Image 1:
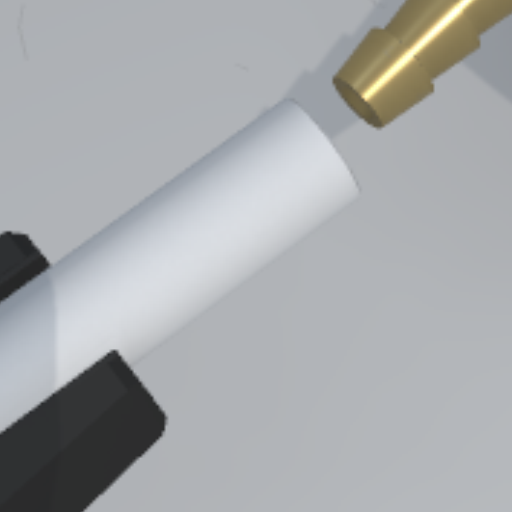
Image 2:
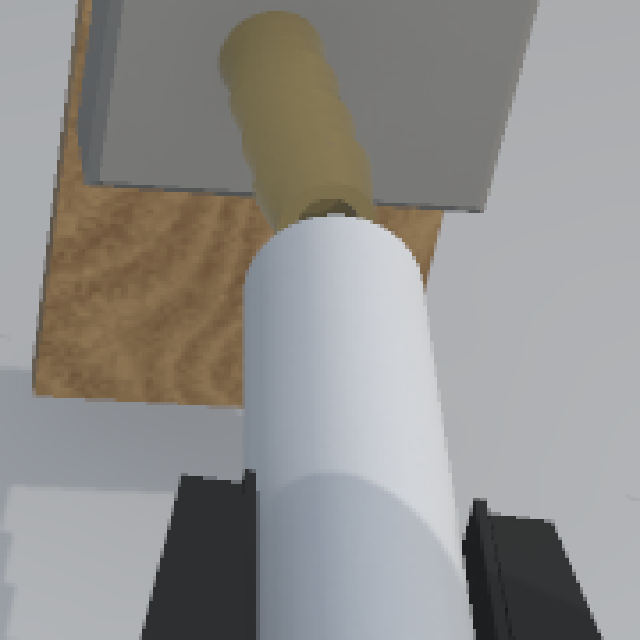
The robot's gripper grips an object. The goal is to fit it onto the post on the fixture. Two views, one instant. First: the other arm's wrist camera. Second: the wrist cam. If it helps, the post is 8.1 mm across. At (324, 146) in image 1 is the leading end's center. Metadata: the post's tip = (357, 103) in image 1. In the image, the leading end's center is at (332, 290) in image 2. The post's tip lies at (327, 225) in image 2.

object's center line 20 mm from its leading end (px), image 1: (145, 277)
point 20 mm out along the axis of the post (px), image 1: (198, 254)
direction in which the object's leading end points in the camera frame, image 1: [0.77, -0.60, 0.21]
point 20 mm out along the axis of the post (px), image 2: (387, 405)
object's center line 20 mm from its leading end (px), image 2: (346, 478)
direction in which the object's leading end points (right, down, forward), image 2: [0.07, -0.53, 0.85]
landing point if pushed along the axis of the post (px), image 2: (320, 253)
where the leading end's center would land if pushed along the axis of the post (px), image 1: (359, 113)

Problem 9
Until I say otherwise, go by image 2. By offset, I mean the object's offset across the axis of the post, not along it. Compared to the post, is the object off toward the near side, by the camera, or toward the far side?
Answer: Toward the far side, 1.9 mm.

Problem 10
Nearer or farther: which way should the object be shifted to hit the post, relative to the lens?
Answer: Nearer

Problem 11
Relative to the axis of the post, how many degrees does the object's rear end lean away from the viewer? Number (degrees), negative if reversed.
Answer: -4

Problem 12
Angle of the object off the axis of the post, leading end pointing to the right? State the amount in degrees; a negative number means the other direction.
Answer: 7

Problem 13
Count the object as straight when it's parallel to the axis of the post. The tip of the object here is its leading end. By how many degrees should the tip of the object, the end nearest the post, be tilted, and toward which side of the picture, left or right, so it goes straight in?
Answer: 7° to the left
